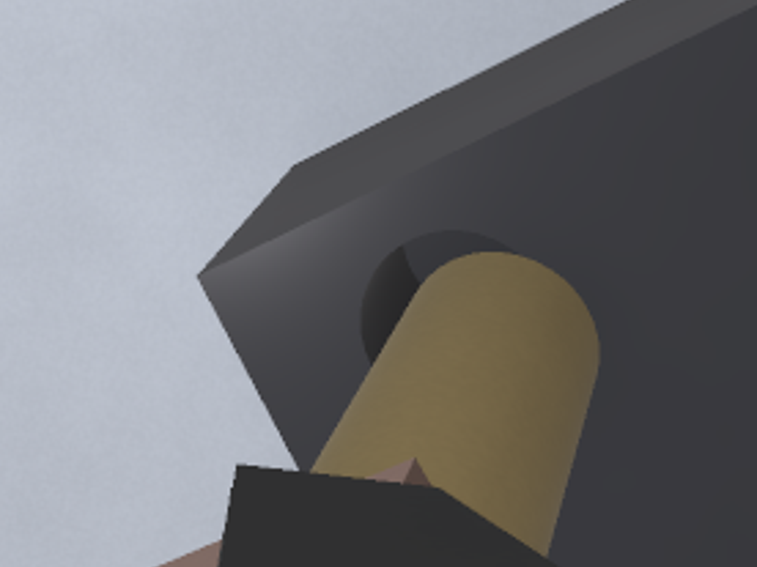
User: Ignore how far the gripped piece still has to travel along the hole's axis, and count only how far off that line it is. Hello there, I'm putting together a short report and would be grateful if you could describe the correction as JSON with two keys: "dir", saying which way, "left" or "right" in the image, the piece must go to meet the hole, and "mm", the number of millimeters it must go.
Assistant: {"dir": "left", "mm": 4.4}
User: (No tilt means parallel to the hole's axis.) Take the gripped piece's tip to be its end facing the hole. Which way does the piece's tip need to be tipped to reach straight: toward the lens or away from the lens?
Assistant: Away from the lens, by 6°.
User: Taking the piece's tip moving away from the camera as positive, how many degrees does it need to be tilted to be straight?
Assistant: 6°
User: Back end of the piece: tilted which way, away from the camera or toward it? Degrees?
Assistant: Away from the camera, 6°
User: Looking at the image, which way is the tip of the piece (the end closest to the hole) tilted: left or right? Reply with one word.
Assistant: right
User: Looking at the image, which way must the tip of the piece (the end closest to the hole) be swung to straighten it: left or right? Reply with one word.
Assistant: left
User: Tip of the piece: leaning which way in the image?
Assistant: Right
